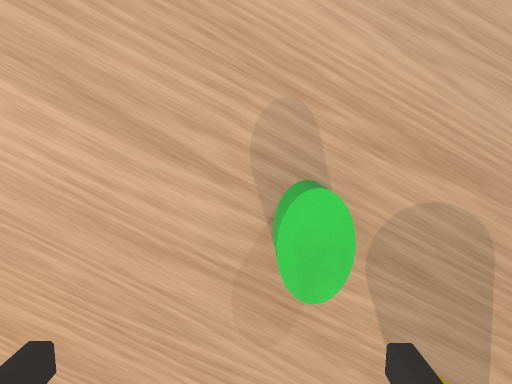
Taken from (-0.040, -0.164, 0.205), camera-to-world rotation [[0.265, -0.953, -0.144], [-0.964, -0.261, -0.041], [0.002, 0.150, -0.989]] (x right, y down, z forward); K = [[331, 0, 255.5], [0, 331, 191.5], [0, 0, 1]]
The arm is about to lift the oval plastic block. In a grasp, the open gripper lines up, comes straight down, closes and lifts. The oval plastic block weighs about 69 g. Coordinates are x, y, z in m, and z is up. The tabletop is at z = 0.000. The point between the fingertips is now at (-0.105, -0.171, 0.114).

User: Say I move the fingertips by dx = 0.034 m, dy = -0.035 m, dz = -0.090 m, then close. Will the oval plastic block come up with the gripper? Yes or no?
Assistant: Yes

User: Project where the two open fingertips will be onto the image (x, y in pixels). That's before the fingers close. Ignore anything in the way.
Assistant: (225, 214) and (402, 215)

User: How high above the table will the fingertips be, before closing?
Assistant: 0.024 m

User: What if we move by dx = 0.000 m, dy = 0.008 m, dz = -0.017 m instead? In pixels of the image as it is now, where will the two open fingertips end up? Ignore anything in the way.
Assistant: (61, 320) and (344, 321)

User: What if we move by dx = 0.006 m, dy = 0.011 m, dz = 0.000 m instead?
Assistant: (24, 331) and (357, 333)
